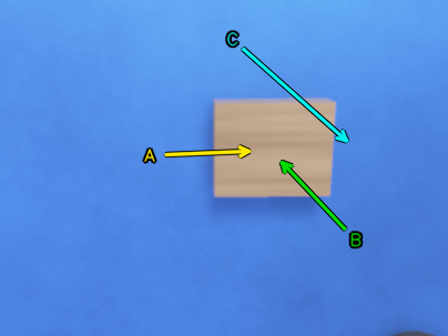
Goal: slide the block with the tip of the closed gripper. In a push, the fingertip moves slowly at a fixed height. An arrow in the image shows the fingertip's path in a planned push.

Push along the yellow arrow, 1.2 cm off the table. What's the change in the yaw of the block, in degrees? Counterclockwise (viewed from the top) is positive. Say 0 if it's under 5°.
0
